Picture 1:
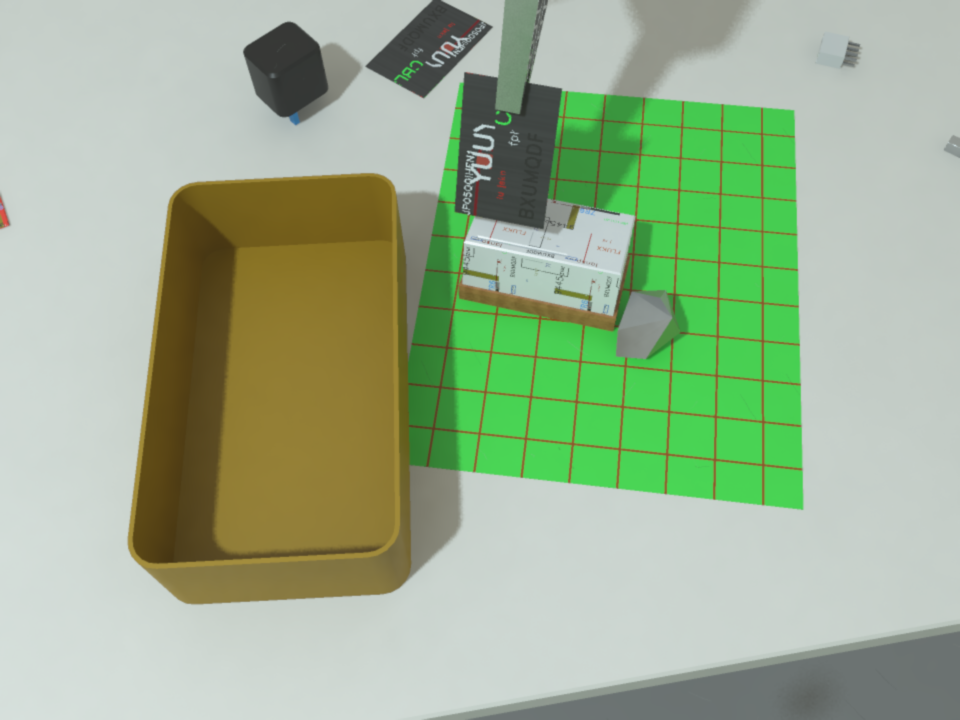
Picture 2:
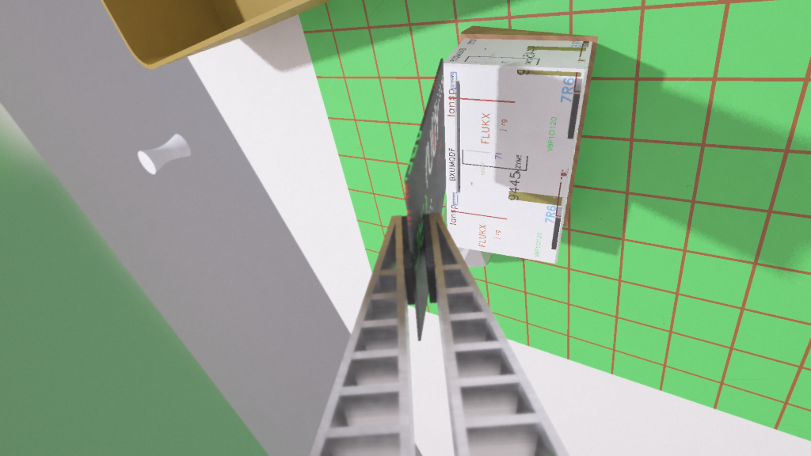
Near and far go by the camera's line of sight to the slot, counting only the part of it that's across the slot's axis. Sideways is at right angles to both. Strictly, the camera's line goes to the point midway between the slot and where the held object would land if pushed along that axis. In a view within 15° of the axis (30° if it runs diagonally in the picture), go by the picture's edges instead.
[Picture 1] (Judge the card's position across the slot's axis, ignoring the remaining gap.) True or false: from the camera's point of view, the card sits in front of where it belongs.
False

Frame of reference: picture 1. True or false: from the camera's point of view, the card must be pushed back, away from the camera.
False

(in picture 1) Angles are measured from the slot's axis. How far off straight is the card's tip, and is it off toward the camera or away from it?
11°, toward the camera

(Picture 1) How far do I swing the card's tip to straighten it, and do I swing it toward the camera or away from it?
11°, away from the camera

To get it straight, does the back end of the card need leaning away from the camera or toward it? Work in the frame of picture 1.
Toward the camera

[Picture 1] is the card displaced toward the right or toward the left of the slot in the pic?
toward the left
